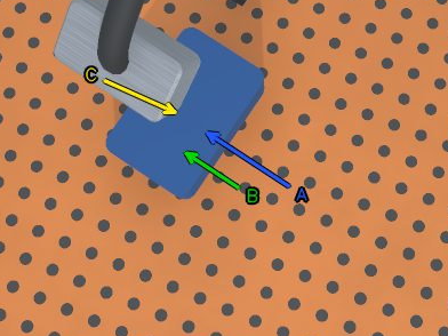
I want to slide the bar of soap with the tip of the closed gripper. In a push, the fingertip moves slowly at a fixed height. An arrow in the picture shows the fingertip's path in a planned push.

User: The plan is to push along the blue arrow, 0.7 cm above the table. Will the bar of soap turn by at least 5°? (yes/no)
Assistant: no
